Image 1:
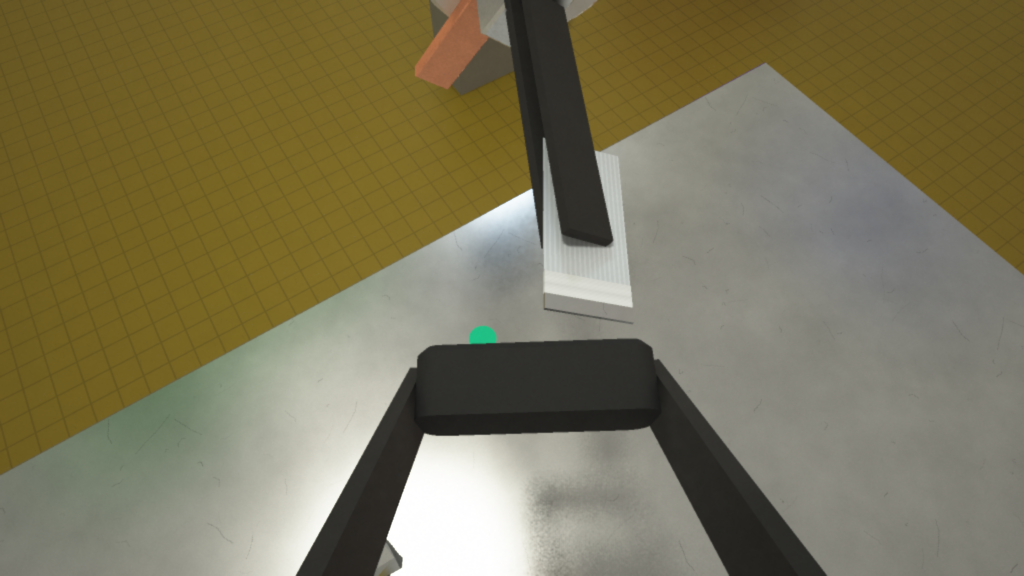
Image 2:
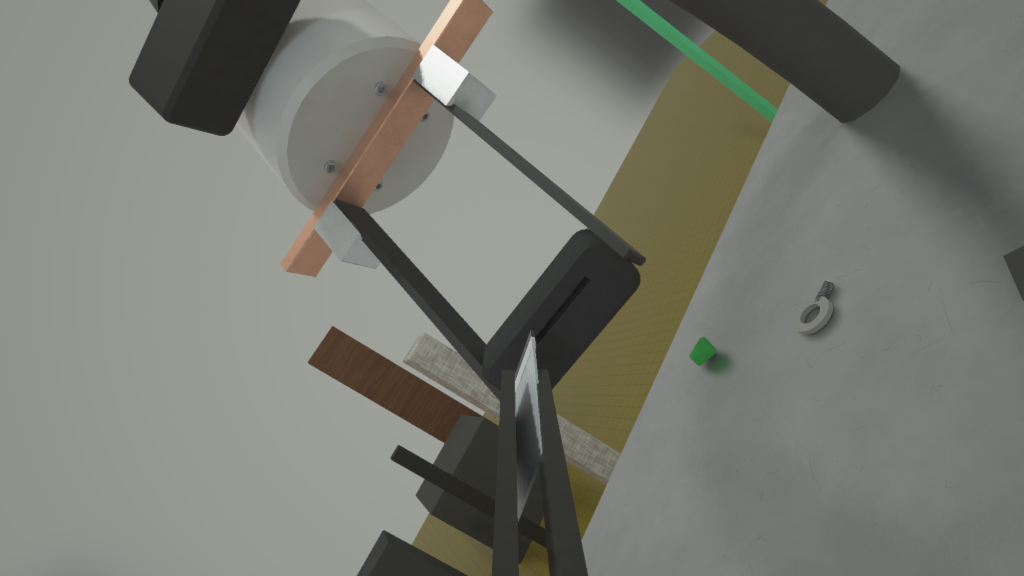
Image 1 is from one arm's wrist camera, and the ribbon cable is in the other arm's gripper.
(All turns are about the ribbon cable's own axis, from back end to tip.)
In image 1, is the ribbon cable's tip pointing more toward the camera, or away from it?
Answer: Toward
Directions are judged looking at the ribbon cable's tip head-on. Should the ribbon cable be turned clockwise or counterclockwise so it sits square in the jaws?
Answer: Clockwise
